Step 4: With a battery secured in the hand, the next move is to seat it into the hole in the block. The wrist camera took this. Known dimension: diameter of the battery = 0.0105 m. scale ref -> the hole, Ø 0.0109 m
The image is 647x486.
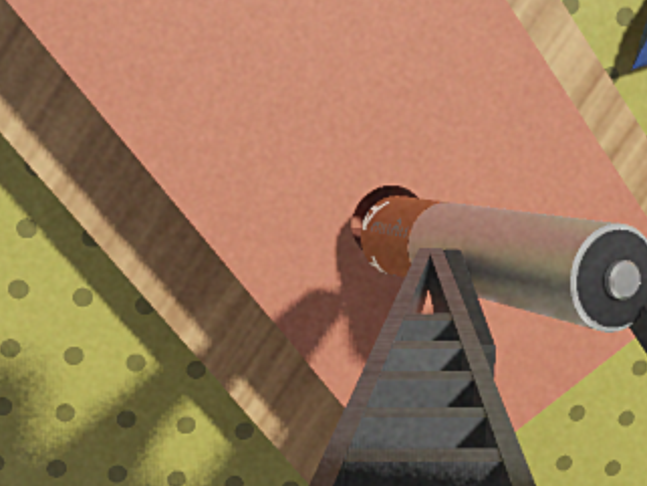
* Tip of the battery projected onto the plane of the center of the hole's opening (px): (381, 222)
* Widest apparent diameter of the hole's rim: 77 px
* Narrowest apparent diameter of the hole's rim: 72 px
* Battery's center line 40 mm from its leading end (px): (590, 273)

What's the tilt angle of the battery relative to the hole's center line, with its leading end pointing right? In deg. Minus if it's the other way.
-14

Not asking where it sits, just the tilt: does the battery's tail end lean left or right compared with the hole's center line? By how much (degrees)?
Right, 14°

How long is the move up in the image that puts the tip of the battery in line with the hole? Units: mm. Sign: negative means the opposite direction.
0
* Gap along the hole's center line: 7 mm
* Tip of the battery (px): (394, 234)
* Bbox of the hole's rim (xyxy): [351, 185, 426, 260]
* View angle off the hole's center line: 20°
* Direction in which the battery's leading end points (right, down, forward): [-0.41, -0.09, 0.91]
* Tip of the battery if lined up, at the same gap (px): (402, 235)
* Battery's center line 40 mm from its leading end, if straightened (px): (501, 336)

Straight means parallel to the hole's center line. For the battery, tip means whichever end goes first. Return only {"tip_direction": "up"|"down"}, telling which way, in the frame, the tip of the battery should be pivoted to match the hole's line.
{"tip_direction": "up"}

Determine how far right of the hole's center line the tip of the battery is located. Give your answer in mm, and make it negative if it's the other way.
-1

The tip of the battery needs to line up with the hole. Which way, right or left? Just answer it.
Right
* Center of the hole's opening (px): (389, 222)
